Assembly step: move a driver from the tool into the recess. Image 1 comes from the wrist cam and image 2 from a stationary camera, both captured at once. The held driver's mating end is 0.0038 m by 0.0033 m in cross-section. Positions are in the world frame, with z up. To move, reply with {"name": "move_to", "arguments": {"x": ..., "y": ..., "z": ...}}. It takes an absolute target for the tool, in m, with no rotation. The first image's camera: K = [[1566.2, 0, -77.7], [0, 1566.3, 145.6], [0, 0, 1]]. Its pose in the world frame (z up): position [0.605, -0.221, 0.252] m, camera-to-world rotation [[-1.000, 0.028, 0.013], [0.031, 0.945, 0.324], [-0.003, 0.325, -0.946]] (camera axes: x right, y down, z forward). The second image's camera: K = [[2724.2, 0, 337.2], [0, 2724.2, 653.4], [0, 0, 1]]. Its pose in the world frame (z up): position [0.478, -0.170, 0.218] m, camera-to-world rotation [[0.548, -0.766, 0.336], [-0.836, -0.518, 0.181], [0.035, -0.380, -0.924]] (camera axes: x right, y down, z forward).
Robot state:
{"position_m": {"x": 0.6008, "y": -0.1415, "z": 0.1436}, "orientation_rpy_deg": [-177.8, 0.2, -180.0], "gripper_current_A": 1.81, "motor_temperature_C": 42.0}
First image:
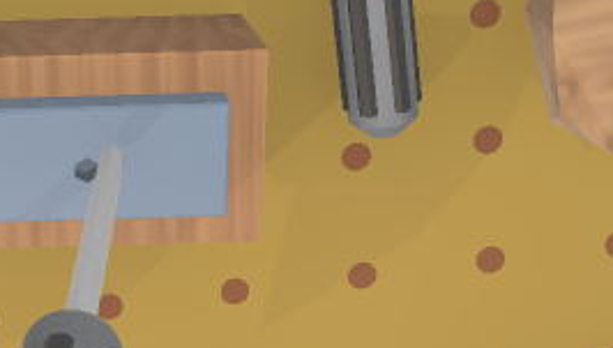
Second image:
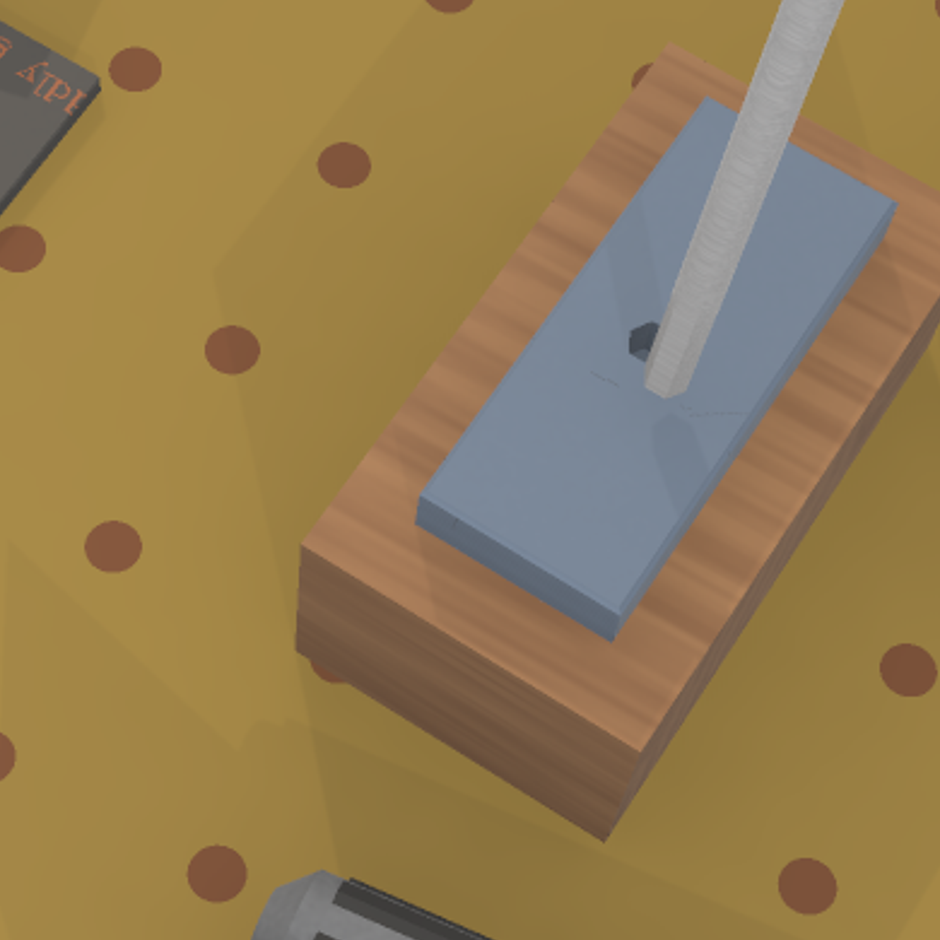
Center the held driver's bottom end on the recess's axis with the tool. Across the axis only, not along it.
{"name": "move_to", "arguments": {"x": 0.6044, "y": -0.1386, "z": 0.1436}}

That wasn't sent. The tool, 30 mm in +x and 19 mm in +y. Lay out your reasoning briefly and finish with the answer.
Now at {"x": 0.6008, "y": -0.1415, "z": 0.1436}
Move by {"x": 0.0300, "y": 0.0190, "z": 0.0000}
x: 0.6008 + 0.0300 = 0.6308
y: -0.1415 + 0.0190 = -0.1225
z: 0.1436 + 0.0000 = 0.1436
So: {"name": "move_to", "arguments": {"x": 0.6308, "y": -0.1225, "z": 0.1436}}
